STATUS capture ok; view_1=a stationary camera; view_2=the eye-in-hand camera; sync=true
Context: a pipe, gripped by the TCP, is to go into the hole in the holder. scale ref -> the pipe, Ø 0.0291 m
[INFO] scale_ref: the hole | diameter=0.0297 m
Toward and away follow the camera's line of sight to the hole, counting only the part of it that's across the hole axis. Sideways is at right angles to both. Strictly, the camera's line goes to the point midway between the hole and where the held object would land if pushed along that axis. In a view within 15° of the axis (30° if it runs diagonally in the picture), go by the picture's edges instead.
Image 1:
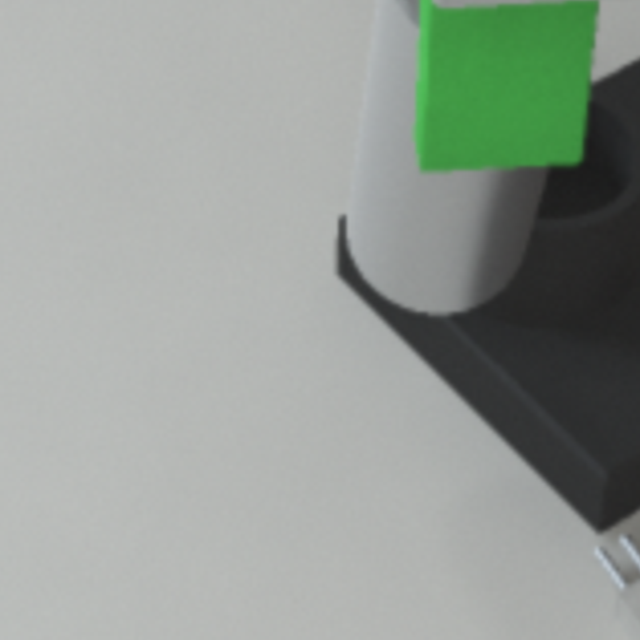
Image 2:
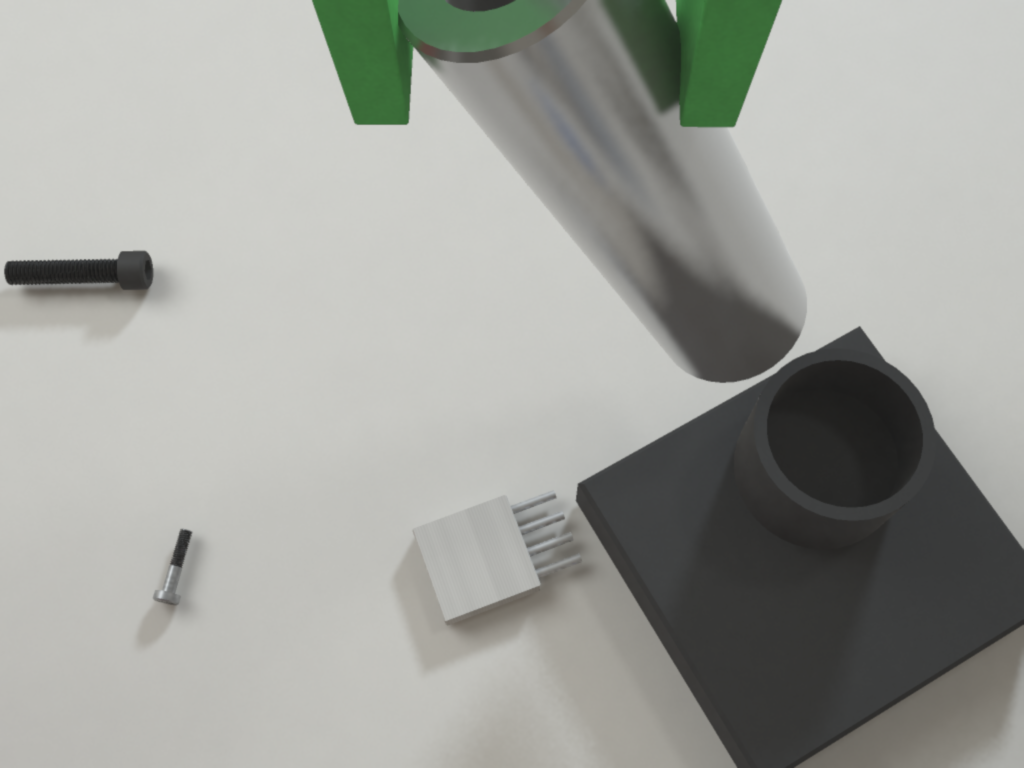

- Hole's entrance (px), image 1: [547, 153]
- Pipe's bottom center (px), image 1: [437, 227]
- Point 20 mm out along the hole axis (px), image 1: [555, 68]
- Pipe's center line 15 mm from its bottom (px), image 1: [444, 195]
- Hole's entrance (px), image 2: [844, 432]
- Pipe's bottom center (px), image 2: [730, 311]
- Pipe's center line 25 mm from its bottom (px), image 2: [694, 255]
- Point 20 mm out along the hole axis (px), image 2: [872, 396]
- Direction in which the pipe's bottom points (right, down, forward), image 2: [0.41, 0.34, 0.85]
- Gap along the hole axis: 7.5 mm
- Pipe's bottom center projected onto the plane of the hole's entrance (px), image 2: [725, 327]
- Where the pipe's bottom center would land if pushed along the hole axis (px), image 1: [435, 259]
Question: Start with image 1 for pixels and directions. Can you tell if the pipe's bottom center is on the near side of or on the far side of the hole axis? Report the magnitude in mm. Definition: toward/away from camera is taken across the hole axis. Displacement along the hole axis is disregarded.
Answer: 25.6 mm to the near side
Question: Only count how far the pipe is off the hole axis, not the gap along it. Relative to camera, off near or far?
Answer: Near
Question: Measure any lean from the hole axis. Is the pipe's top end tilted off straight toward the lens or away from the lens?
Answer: Toward the lens, 23 degrees.
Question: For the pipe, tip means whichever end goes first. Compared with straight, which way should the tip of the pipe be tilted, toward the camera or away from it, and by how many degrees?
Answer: Toward the camera, 23°
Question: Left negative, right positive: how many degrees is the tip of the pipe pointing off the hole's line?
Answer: -3°
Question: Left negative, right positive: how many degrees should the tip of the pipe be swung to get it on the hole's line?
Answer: 3°
